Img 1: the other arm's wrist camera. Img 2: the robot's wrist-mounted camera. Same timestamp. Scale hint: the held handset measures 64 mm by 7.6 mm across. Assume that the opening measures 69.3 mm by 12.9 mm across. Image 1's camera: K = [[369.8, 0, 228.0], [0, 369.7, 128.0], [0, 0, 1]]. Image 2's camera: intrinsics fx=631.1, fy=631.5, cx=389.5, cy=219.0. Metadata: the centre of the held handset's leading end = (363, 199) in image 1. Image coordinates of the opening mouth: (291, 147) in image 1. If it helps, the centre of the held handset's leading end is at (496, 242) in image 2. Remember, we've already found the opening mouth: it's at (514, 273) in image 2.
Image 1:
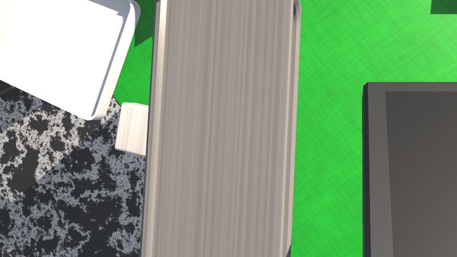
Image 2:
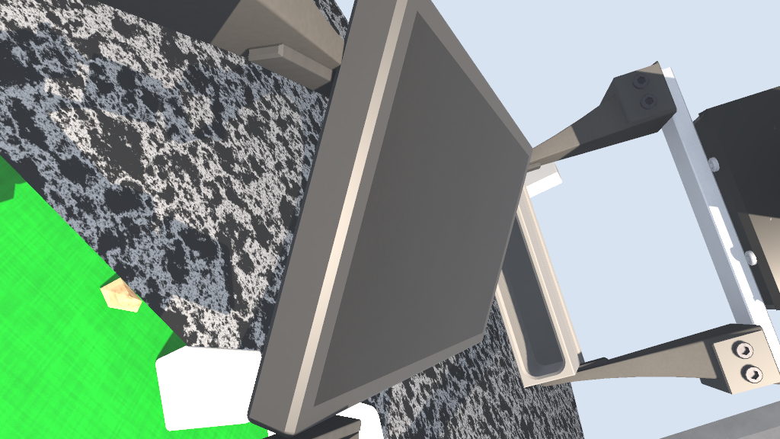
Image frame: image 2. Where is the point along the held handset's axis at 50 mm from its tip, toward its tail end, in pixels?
(459, 232)

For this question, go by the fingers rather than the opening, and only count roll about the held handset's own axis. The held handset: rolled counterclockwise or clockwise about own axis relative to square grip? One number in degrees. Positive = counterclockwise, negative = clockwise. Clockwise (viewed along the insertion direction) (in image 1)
-12

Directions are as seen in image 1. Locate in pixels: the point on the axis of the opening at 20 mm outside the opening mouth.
(383, 152)

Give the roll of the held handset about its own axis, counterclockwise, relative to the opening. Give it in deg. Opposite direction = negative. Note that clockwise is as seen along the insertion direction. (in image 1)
-33

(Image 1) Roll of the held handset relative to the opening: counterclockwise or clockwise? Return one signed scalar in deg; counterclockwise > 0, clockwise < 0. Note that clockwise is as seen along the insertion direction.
-33

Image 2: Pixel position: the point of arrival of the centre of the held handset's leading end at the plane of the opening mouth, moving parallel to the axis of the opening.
(505, 244)

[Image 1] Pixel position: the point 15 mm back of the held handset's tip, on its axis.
(440, 206)

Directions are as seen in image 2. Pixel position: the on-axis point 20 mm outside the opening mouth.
(504, 274)

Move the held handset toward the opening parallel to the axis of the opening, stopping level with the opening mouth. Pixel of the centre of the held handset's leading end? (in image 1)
(289, 193)

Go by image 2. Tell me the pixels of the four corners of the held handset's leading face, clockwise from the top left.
(513, 146), (530, 149), (480, 338), (463, 333)

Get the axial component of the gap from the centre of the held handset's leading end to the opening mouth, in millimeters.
16 mm

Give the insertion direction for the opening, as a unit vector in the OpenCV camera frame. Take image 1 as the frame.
[-0.96, -0.04, 0.29]

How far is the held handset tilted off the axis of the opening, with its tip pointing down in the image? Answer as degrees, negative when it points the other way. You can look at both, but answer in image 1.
0
